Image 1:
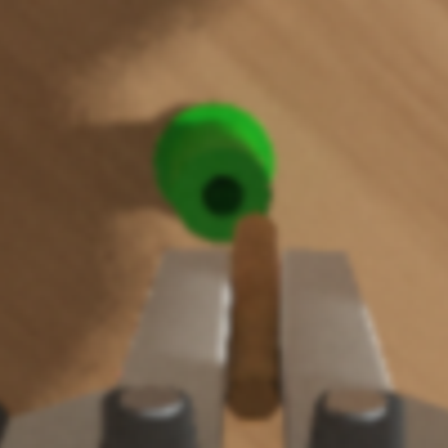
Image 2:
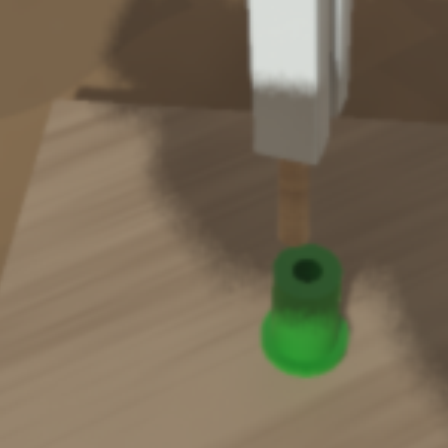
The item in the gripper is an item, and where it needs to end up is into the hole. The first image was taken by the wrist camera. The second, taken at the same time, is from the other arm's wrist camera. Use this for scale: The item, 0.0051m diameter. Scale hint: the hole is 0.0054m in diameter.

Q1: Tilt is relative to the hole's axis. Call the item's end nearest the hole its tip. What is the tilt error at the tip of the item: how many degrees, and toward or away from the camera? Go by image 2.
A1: 5.4° toward the camera
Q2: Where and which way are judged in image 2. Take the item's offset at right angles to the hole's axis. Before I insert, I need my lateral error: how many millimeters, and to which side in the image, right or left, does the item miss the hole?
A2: 2.5 mm, left
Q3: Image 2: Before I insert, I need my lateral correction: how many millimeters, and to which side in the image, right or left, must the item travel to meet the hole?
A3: 2.5 mm, right
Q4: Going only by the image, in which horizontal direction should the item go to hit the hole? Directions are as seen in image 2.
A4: Rightward
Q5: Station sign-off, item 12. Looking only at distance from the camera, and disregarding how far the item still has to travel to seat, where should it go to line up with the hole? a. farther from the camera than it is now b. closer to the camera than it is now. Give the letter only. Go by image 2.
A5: a
